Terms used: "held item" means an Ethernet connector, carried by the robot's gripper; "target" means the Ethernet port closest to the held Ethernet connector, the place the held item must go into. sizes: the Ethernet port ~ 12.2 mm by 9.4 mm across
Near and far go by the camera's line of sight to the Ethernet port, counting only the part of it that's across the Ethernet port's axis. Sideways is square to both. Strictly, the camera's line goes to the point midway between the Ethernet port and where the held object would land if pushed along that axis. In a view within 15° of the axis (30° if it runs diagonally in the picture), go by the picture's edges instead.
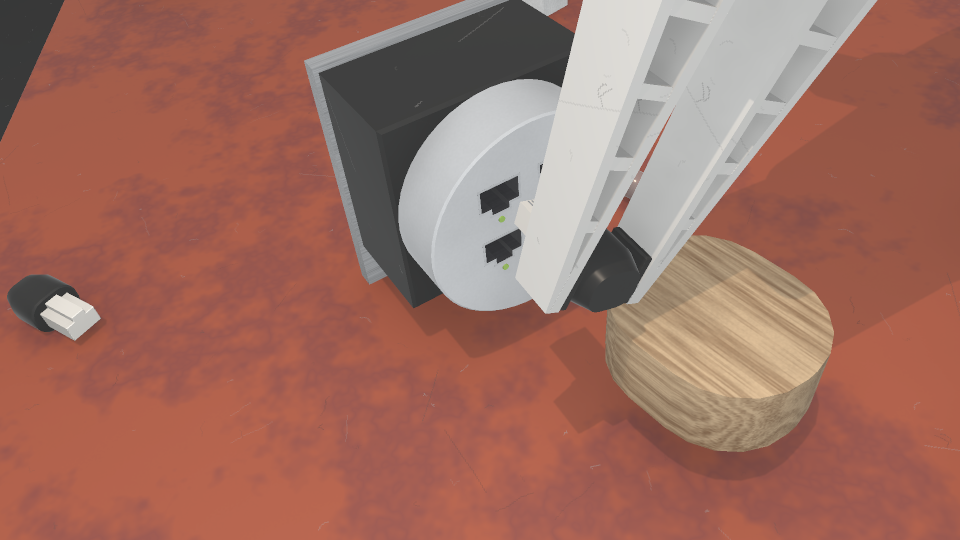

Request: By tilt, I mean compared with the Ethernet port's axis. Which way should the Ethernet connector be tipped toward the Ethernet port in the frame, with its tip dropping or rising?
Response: dropping

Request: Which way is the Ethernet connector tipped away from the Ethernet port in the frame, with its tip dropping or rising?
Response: rising

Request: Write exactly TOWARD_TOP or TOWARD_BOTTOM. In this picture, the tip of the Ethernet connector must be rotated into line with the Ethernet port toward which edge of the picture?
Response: TOWARD_BOTTOM

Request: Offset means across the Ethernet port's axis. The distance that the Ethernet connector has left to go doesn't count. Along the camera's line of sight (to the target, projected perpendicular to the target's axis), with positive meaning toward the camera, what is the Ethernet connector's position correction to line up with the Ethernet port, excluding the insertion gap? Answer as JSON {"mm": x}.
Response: {"mm": -3}

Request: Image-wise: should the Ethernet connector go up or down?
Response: Down

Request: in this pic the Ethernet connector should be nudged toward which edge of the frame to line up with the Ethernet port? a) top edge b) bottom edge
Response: b

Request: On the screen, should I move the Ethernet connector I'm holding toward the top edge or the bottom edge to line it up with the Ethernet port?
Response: bottom

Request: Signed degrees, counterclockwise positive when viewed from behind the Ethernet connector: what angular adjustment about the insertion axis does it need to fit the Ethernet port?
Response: +17

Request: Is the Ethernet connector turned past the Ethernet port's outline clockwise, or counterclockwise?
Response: clockwise

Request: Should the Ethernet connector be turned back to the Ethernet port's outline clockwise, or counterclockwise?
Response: counterclockwise
